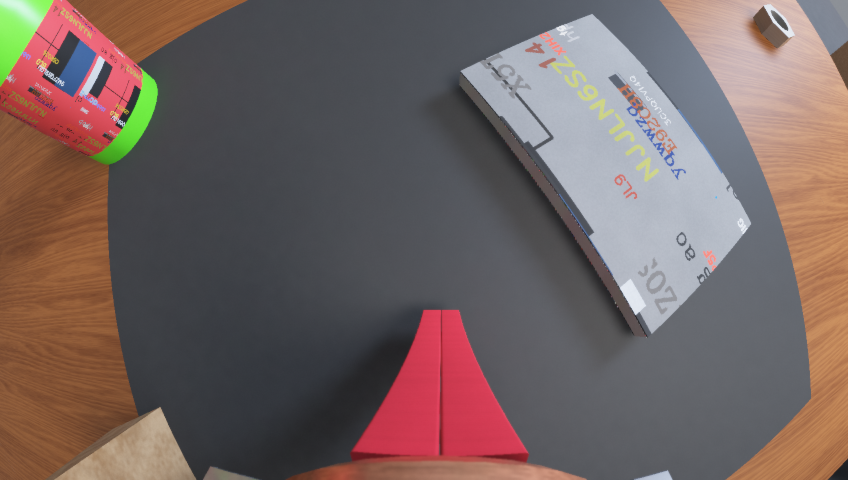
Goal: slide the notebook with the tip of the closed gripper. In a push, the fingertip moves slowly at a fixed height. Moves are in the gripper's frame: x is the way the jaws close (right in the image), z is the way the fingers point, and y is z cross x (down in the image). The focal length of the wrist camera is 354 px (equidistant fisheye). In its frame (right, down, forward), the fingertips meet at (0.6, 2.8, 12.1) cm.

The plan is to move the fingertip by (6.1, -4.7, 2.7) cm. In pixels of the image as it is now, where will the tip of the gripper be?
(593, 176)

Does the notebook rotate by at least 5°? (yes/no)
no

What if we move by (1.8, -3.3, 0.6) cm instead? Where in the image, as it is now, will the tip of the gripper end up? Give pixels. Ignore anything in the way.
(495, 222)

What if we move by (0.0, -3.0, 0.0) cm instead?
(441, 239)
